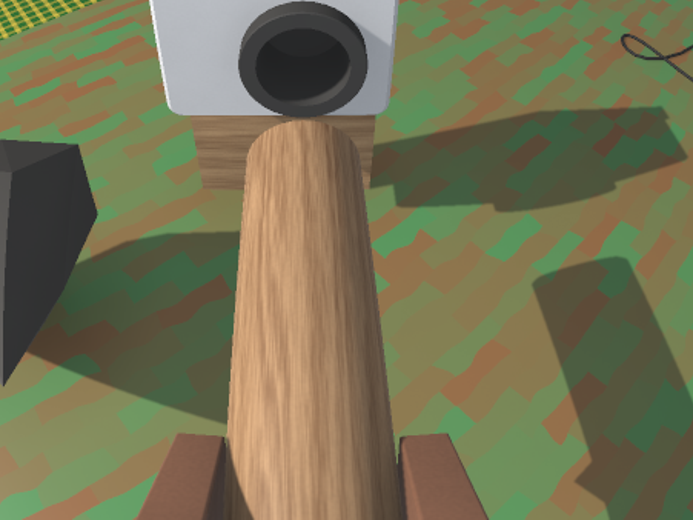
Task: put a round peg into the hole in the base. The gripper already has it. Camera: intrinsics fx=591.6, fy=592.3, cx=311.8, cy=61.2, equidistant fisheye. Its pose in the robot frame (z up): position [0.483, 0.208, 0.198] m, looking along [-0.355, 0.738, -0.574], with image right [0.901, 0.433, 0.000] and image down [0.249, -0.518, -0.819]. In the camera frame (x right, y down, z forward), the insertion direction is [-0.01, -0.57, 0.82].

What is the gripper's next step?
Swing the round peg's back end 2° to the far side, pivoting on its tip. Move the round peg 2 mm to the near side. Then guide it straight in.

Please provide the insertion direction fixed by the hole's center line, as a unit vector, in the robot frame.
[-0.44, 0.90, 0.00]

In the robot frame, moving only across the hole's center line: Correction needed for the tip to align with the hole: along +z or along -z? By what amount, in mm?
+z, 2 mm

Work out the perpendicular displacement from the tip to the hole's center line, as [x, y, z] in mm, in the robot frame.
[-0.1, 0.0, 2.0]

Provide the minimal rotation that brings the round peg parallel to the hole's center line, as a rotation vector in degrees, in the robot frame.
[2, 1, -1]

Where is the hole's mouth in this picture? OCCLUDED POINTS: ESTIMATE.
(303, 68)

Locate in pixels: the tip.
(303, 159)

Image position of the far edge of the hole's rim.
(302, 105)

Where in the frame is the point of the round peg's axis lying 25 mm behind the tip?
(304, 233)

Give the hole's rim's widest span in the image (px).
95 px

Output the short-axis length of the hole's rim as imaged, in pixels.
77 px

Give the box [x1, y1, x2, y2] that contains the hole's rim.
[255, 28, 350, 105]

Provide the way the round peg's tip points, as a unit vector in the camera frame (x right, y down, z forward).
[-0.03, -0.54, 0.84]

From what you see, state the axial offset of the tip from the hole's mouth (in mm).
37 mm

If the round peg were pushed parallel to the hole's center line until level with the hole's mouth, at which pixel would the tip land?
(303, 74)
